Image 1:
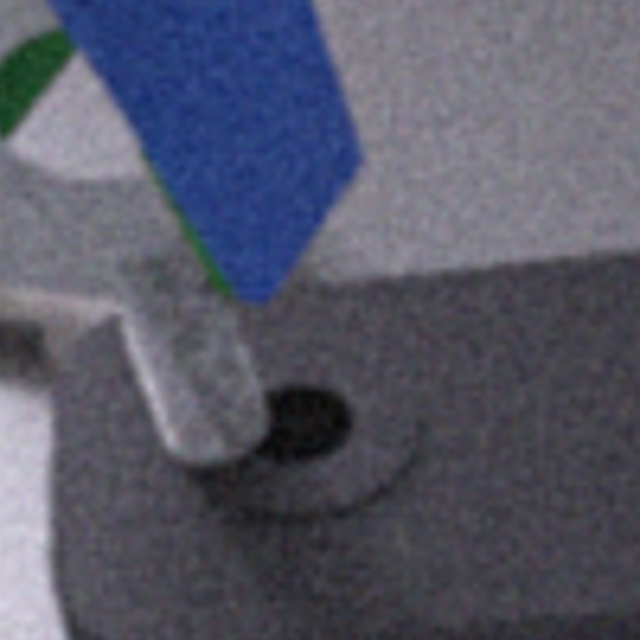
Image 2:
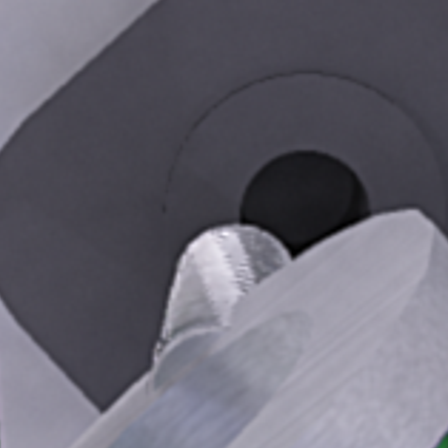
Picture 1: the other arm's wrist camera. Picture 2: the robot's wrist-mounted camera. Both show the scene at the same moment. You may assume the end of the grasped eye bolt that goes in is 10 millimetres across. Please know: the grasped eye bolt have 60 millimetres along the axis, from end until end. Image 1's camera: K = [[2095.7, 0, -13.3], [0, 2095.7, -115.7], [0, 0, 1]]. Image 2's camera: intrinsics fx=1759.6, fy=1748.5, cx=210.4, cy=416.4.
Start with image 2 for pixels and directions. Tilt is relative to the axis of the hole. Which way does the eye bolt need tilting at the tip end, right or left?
Left
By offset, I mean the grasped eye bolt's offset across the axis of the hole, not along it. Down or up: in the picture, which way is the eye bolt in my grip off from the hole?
down
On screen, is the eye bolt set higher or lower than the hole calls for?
lower
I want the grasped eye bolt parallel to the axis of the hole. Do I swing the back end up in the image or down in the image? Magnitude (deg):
6° up
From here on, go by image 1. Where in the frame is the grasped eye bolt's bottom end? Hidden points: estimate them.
(216, 425)
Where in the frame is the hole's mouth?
(297, 422)
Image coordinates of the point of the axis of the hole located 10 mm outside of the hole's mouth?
(285, 343)
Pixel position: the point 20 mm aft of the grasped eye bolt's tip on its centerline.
(162, 272)
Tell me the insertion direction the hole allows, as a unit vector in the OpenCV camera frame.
[0.18, 0.86, 0.48]
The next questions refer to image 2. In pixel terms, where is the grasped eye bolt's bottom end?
(237, 281)
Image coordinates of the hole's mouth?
(305, 215)
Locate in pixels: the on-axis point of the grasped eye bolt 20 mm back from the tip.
(224, 361)
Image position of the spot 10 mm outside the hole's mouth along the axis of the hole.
(311, 234)
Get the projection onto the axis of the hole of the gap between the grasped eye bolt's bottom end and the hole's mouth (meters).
0.001
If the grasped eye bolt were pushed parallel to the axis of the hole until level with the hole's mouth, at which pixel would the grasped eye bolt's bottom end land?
(237, 278)
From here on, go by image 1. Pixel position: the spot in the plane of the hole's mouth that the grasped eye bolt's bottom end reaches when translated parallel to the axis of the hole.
(217, 433)
